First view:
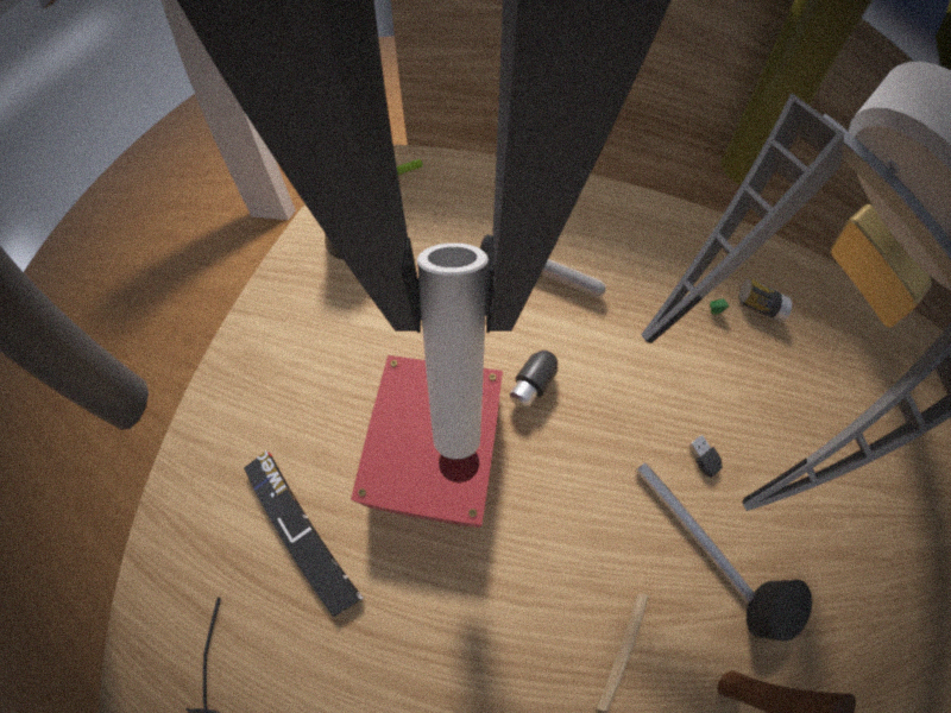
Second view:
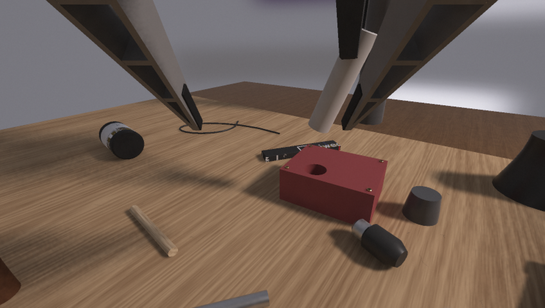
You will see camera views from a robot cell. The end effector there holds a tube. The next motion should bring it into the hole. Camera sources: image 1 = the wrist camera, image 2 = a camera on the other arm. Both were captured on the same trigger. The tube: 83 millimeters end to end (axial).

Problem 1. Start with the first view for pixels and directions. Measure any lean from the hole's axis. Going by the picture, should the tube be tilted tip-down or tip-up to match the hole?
tip-up
